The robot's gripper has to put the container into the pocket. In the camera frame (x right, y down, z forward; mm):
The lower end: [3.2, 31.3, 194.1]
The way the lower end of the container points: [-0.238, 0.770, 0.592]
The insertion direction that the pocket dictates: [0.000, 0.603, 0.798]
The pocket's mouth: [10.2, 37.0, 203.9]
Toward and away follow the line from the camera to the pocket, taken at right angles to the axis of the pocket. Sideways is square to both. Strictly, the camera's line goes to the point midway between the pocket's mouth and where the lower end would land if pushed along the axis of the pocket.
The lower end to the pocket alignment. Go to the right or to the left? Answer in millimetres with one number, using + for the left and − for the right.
-7
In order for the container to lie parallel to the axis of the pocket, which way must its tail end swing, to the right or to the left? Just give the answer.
Left
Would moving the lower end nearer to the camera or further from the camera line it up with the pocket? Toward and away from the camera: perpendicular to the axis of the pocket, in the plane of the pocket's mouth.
Further
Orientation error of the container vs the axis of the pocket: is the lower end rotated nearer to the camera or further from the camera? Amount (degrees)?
16° nearer
